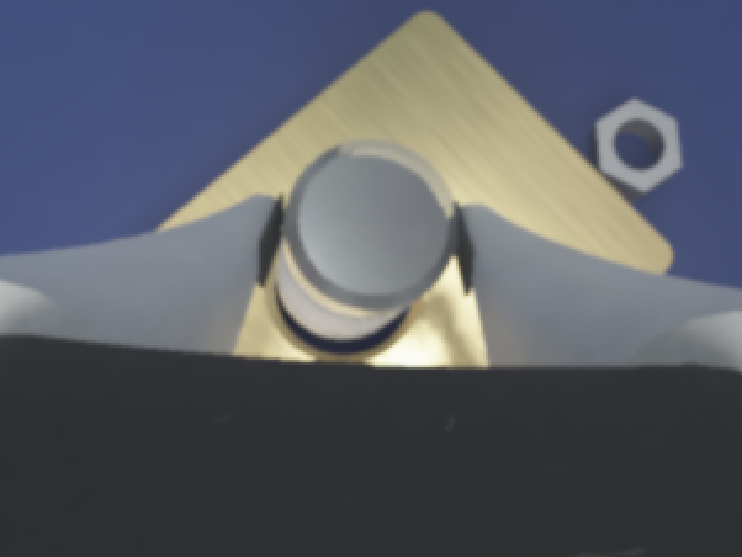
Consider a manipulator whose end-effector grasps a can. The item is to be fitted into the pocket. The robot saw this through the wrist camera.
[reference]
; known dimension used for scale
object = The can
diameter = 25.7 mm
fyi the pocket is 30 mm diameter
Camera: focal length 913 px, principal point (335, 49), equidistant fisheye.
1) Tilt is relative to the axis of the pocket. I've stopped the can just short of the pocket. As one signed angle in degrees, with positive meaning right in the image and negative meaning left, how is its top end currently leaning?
7°
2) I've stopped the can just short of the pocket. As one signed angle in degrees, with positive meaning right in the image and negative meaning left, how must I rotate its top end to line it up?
-7°
